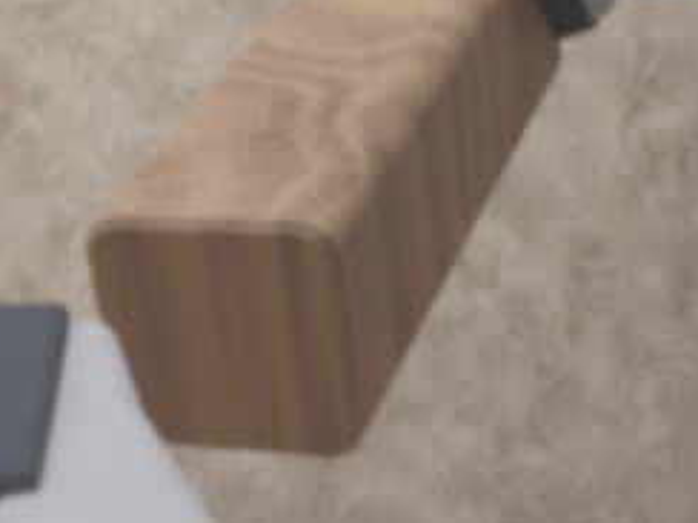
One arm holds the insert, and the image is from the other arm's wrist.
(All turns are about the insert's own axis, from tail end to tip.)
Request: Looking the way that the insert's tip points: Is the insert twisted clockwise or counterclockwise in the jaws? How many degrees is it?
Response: Counterclockwise, 19°

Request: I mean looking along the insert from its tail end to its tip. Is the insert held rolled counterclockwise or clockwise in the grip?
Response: Counterclockwise

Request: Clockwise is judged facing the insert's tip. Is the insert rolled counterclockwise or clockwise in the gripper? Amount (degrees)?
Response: Clockwise, 19°
